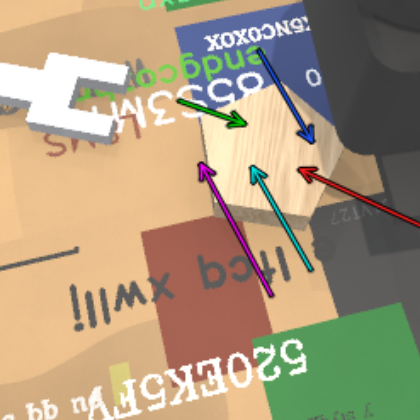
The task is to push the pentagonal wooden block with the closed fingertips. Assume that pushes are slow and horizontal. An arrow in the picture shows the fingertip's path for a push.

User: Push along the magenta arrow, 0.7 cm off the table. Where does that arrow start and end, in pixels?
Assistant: From (271, 295) to (201, 164)

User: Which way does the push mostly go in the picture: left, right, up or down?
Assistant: up

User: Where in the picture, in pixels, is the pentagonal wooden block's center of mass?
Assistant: (269, 158)

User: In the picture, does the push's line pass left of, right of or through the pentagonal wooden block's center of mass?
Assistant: Left of it

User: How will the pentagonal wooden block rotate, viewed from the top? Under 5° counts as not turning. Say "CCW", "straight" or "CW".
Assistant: CW
